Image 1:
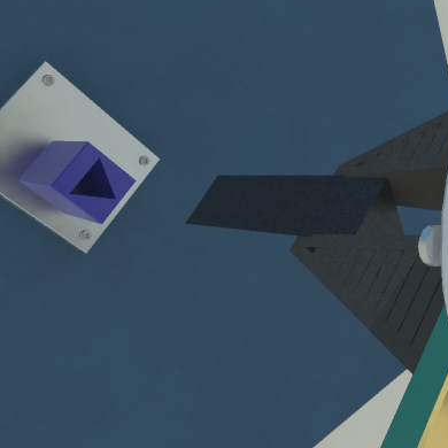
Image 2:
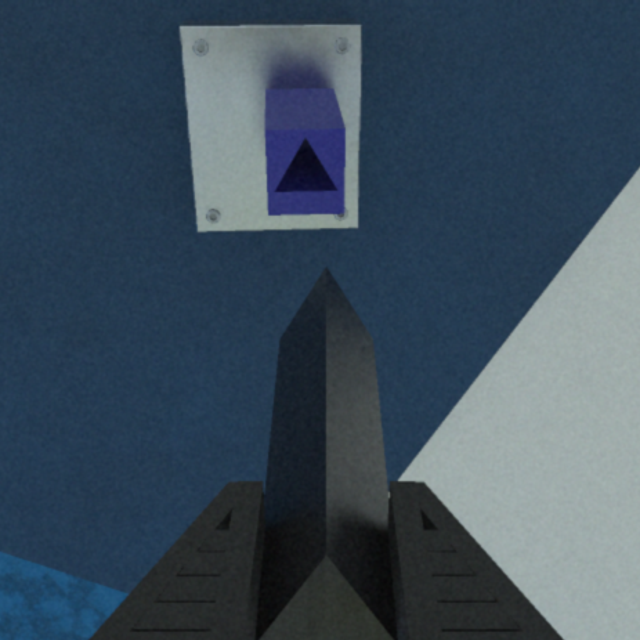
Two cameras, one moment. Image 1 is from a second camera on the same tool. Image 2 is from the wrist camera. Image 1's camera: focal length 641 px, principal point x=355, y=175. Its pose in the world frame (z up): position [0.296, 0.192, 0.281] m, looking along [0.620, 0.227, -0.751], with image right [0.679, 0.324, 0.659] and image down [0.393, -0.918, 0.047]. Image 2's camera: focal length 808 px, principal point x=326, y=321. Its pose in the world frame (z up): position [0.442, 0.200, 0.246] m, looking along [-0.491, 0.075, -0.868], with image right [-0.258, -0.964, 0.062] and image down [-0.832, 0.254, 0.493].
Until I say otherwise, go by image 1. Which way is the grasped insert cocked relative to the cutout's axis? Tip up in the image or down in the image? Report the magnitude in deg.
down, 3°
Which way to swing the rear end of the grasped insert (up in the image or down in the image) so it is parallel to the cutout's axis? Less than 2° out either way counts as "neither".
down
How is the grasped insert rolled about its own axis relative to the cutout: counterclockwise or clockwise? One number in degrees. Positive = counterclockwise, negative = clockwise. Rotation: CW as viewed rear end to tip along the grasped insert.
0
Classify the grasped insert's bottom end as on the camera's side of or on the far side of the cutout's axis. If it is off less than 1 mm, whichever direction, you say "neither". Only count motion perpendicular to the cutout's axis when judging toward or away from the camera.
far side
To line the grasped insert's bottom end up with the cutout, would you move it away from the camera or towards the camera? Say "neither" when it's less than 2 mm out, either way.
towards
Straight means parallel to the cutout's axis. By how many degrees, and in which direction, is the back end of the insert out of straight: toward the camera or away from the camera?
2°, away from the camera
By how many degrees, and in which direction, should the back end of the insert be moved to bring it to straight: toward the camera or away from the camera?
2°, toward the camera
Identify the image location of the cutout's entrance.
x=95, y=183
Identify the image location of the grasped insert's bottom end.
x=213, y=209
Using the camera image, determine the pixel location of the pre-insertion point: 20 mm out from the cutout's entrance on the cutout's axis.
x=117, y=186
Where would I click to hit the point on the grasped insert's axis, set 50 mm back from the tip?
x=343, y=218
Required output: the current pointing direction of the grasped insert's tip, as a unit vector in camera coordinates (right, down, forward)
[-0.69, 0.00, 0.72]
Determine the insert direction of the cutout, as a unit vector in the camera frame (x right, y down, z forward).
[-0.66, -0.05, 0.75]
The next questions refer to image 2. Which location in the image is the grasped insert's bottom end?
x=326, y=315
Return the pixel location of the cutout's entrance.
x=305, y=173
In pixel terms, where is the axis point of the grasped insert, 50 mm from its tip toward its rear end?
x=326, y=537
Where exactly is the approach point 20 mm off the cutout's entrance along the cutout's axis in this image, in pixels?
x=309, y=202
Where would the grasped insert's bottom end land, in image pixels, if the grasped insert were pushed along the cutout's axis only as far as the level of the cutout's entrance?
x=306, y=160
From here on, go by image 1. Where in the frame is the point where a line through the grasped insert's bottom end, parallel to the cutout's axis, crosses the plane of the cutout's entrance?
x=103, y=189
